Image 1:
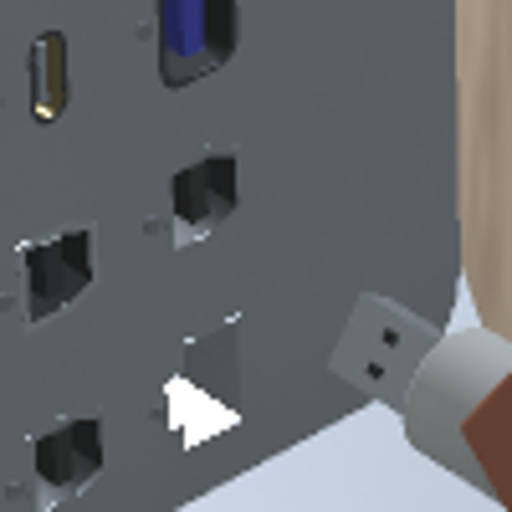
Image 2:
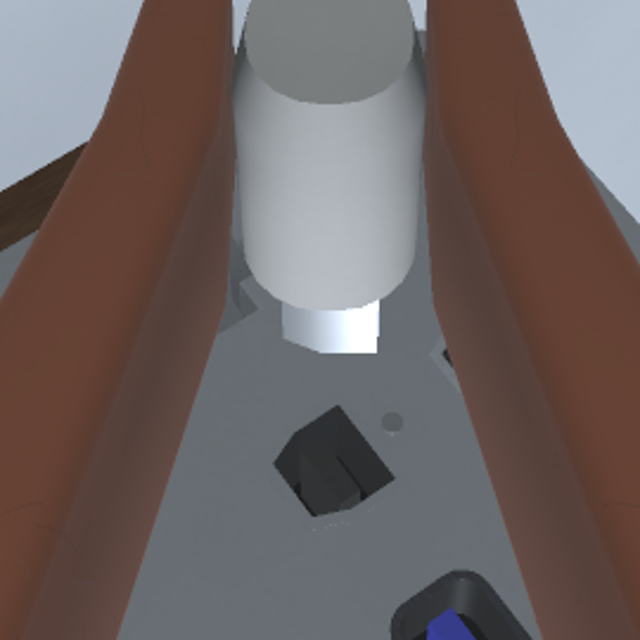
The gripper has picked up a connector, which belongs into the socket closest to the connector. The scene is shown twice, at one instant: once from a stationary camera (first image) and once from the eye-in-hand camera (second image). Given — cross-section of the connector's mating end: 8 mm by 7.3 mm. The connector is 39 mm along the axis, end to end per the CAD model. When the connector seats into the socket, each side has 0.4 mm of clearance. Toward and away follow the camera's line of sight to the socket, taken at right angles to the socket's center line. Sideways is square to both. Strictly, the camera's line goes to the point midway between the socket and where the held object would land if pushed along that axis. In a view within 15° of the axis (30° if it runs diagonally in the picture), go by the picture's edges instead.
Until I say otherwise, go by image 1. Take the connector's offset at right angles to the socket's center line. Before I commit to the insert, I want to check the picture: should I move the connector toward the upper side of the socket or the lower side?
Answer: Move it toward the upper side in the picture.

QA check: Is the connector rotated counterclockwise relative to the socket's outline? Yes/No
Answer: No
